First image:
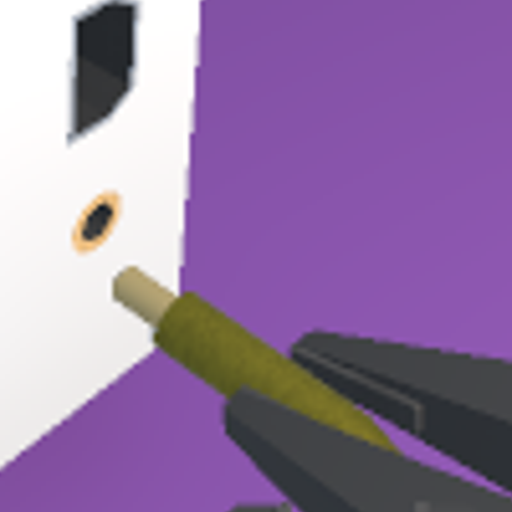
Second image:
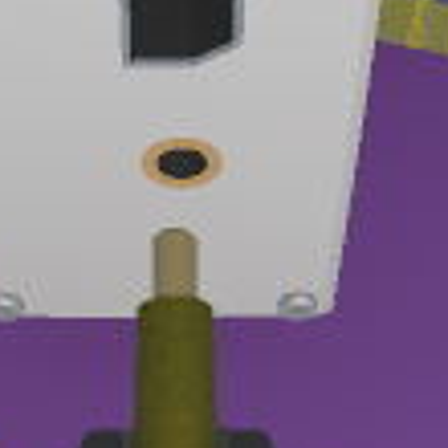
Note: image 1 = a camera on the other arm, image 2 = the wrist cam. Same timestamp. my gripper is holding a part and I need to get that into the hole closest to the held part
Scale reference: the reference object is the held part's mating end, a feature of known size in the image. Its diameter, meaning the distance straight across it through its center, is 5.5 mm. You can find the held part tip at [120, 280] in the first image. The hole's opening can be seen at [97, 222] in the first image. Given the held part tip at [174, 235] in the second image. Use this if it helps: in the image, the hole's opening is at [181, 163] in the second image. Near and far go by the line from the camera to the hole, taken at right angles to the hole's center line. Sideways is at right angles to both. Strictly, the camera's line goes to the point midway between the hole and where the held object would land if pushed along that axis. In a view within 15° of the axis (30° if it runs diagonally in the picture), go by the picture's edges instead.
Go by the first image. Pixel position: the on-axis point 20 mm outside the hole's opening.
[198, 288]
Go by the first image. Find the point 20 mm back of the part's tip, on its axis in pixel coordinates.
[223, 353]
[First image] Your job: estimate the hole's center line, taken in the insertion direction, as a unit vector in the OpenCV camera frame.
[-0.79, -0.35, 0.50]
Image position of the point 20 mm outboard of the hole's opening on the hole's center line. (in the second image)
[183, 302]
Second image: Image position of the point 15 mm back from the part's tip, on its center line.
[175, 343]
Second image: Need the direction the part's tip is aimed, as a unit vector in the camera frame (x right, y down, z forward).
[-0.01, -0.69, 0.72]
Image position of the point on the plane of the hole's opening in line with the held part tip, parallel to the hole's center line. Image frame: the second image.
[174, 196]
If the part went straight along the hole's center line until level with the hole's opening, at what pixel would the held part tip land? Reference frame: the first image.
[91, 260]
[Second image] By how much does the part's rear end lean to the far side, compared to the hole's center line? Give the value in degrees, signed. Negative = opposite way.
3
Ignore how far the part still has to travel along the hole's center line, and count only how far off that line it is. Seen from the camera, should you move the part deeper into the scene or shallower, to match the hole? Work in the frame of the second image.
Shallower
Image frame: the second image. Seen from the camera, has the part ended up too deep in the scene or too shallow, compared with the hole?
Too deep
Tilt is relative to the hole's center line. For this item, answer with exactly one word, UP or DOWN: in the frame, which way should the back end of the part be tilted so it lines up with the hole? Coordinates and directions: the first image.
UP
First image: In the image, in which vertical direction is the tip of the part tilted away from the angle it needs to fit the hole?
Up
